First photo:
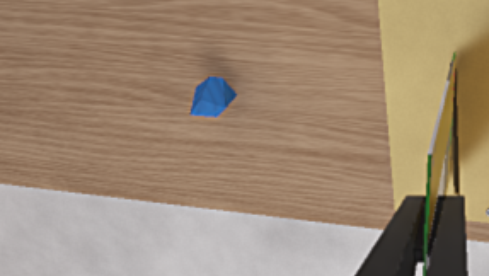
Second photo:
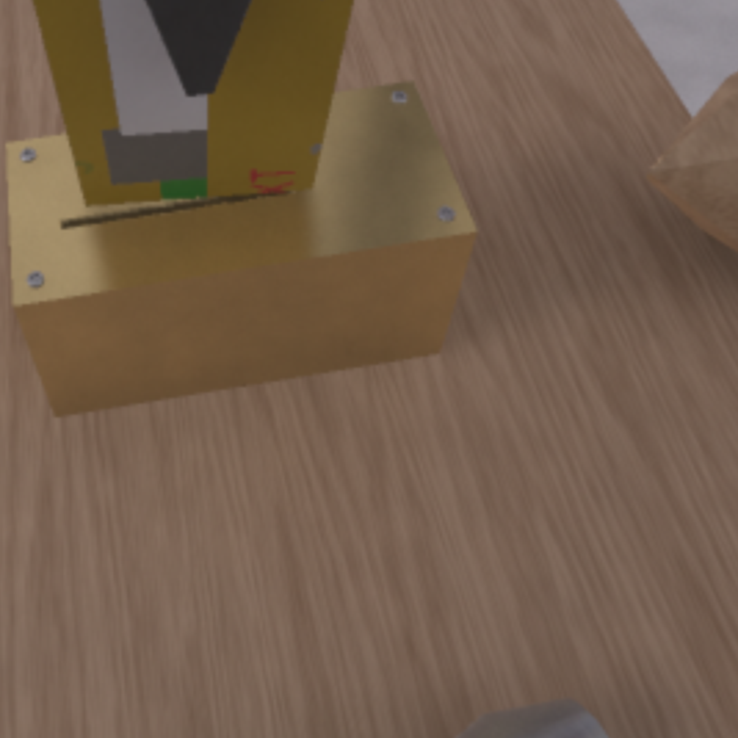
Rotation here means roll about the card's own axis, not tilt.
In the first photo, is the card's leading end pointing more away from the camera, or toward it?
away
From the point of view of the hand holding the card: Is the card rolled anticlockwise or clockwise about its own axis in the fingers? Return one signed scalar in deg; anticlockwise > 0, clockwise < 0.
-5
